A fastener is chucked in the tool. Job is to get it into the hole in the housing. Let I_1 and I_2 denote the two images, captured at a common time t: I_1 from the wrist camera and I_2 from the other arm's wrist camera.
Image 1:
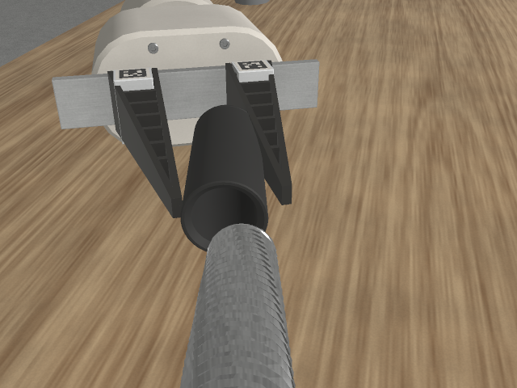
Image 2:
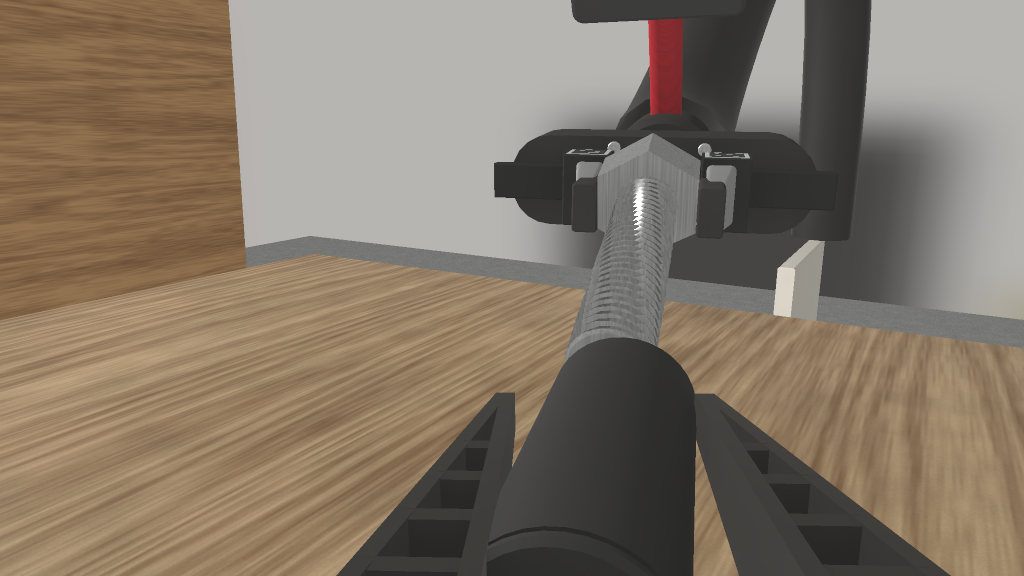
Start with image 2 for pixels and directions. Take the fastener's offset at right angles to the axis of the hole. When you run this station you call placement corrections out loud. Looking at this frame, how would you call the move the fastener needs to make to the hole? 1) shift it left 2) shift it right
2
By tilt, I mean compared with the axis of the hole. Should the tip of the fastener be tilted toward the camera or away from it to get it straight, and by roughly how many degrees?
Toward the camera, 14.0°
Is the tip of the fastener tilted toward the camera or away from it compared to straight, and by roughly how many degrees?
Away from the camera, 14.0°
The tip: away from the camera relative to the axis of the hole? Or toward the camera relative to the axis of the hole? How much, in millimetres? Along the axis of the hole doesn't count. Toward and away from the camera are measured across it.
away, 1.4 mm
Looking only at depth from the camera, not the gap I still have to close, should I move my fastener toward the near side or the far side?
Toward the near side.
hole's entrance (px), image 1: (224, 220)
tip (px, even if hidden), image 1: (241, 255)
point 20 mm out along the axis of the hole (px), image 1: (223, 258)
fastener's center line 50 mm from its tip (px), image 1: (238, 352)
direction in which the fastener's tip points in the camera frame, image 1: [-0.02, -0.26, 0.96]
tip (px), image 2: (608, 368)
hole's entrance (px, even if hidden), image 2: (623, 404)
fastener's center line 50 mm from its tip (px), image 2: (633, 262)
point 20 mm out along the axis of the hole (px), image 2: (632, 366)
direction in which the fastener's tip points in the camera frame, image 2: [-0.25, 0.49, -0.84]
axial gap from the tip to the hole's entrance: 18.5 mm
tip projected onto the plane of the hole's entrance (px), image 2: (596, 403)
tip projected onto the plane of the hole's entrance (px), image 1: (240, 220)
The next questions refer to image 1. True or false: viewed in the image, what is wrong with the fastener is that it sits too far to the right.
True
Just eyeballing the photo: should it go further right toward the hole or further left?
It should go further left.
